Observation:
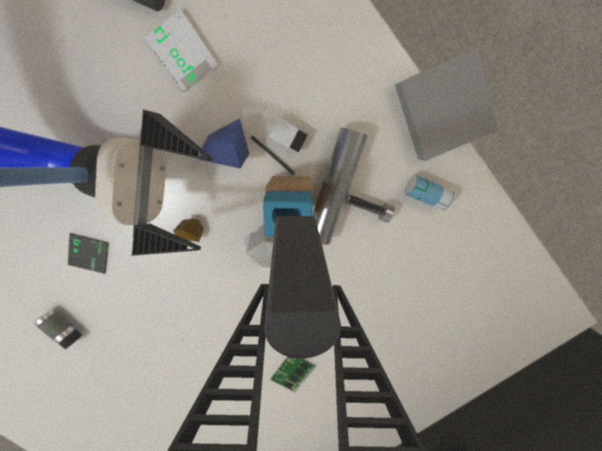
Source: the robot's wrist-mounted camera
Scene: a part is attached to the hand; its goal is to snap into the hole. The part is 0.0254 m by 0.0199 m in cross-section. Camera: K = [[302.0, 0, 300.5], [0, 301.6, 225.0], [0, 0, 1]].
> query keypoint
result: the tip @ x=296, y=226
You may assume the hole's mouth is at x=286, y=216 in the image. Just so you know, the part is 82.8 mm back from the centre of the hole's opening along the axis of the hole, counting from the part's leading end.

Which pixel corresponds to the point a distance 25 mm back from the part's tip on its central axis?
x=297, y=245
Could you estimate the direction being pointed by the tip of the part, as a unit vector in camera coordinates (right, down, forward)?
[-0.04, -0.38, 0.92]
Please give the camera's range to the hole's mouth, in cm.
26.7 cm
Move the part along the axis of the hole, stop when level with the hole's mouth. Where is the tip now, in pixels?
x=297, y=186
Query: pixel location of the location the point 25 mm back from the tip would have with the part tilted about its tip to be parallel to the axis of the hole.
x=295, y=246
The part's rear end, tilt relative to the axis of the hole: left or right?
Right
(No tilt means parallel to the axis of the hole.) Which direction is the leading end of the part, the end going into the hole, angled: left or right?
left
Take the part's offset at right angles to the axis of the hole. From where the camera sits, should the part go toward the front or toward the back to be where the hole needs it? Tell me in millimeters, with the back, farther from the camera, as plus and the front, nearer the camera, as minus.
+28 mm
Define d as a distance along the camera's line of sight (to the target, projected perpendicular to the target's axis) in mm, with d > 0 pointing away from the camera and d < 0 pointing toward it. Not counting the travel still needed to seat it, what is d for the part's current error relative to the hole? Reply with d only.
-28
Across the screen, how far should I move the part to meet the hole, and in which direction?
7 mm to the left
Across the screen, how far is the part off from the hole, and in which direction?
7 mm to the right
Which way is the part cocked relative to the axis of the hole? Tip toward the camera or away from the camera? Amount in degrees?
2° away
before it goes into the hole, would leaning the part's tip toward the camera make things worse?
no
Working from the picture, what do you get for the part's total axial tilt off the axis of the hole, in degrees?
3
